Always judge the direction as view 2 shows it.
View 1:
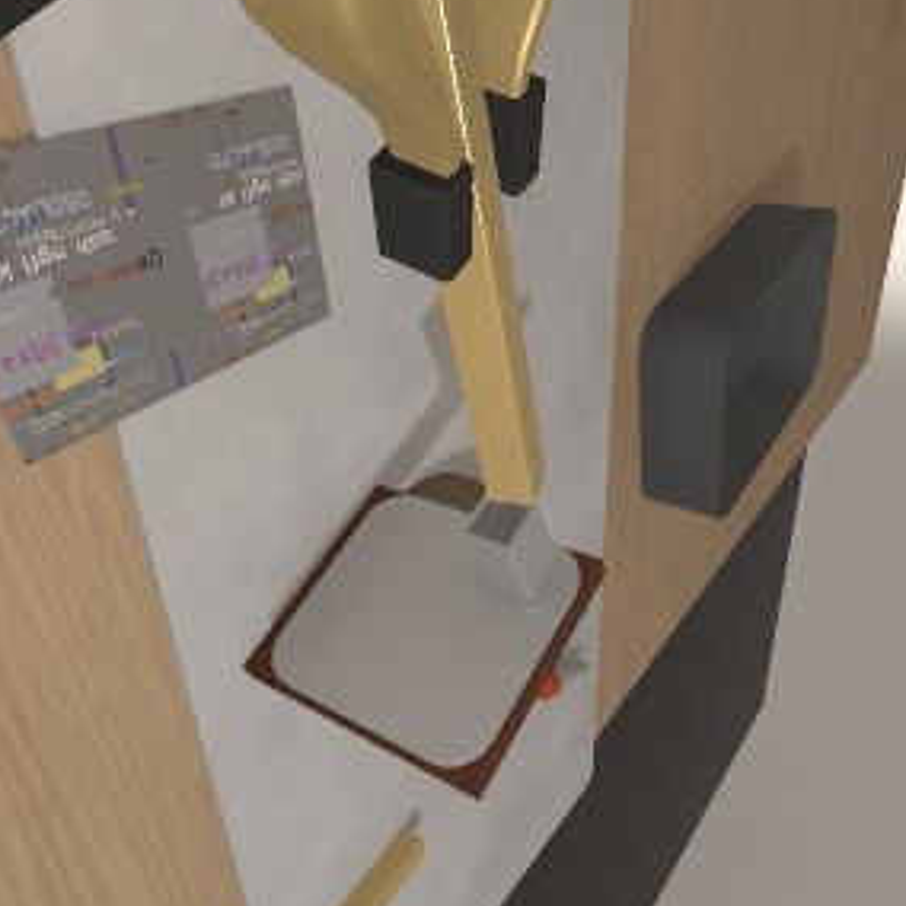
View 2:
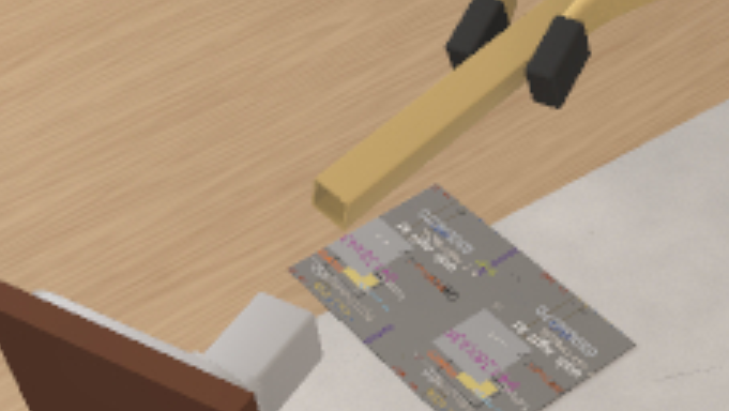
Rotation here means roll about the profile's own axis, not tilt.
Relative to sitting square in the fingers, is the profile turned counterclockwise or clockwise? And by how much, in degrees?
Clockwise, 16°
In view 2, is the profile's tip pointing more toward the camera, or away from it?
Toward
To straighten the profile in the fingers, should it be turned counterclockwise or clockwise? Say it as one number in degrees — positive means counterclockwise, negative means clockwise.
16
